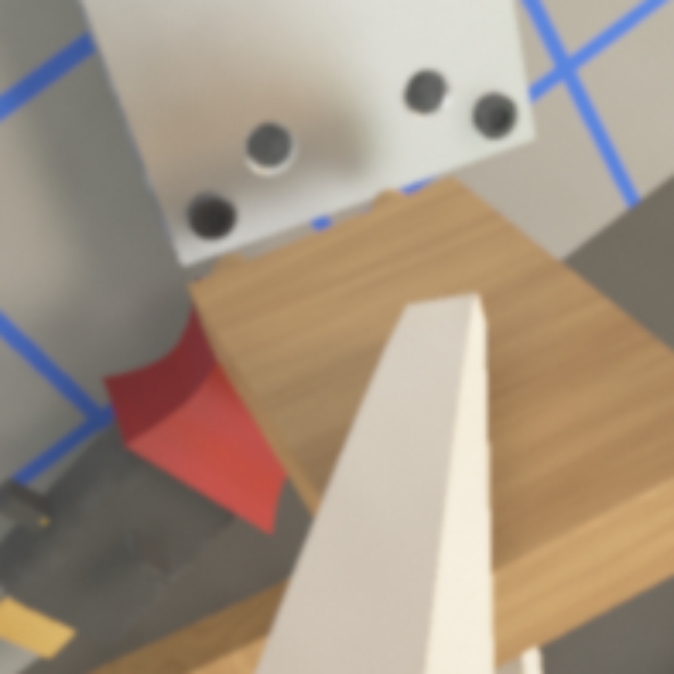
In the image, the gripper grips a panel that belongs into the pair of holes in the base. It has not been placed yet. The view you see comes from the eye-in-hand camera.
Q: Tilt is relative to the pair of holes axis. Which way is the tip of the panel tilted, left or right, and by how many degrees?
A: Left, 2 degrees
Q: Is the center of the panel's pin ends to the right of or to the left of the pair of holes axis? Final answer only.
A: Left
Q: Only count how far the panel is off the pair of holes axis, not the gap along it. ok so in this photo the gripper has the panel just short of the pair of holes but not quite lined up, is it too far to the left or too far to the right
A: too far to the left
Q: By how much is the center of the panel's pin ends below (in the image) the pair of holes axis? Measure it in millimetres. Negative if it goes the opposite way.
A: +12
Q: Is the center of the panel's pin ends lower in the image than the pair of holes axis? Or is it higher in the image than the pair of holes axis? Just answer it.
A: Lower
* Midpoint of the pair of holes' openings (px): (349, 120)
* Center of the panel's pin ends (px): (310, 237)
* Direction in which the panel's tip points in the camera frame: [-0.45, -0.48, 0.75]
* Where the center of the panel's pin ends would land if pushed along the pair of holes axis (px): (294, 216)
